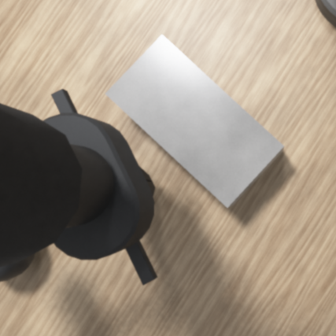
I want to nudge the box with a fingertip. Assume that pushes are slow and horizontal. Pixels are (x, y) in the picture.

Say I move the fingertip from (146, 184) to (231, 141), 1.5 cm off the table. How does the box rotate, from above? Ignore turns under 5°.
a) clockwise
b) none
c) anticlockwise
c
